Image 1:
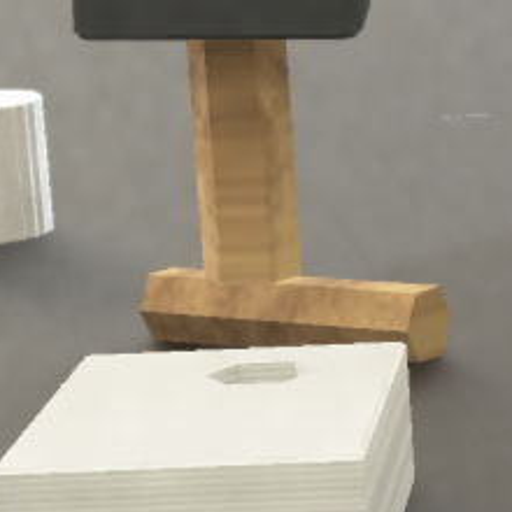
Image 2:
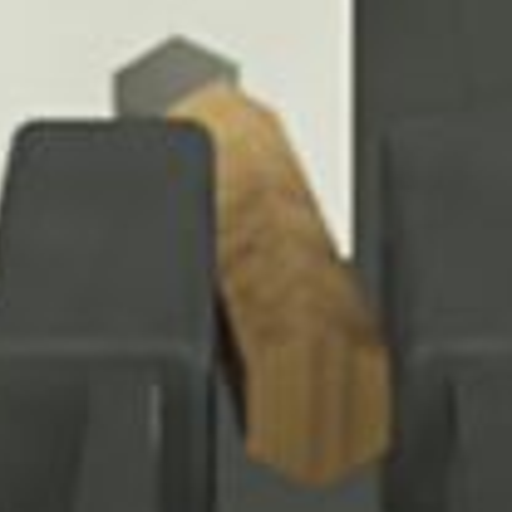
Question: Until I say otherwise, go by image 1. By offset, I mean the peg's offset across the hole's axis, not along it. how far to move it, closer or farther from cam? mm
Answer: closer, 1.5 mm
